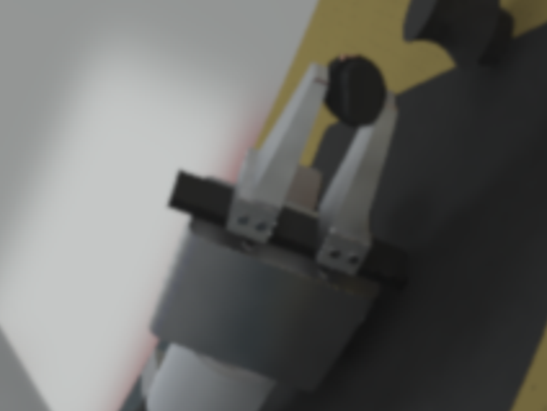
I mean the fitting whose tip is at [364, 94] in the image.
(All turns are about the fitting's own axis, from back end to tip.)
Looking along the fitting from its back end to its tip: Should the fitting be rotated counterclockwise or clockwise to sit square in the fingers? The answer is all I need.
Counterclockwise
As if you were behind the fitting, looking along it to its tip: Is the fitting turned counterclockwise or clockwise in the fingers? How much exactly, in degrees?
Clockwise, 20°
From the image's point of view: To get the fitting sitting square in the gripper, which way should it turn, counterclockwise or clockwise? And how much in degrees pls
Clockwise, 20°
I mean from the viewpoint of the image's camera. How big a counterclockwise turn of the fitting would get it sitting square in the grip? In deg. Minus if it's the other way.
-20
